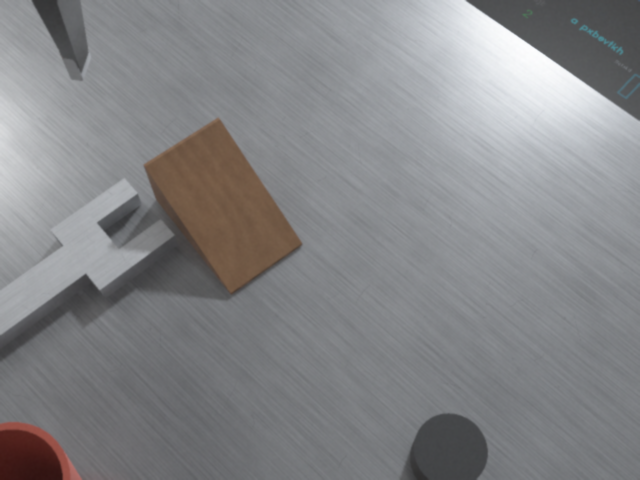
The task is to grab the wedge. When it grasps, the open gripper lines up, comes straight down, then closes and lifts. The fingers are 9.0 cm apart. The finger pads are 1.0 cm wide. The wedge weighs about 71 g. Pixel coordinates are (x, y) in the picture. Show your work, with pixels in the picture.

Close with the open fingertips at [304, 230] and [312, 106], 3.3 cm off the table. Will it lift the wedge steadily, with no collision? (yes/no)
Way in: clear.
Between the pads: nothing. They close 2.8 cm short of it.
Answer: no
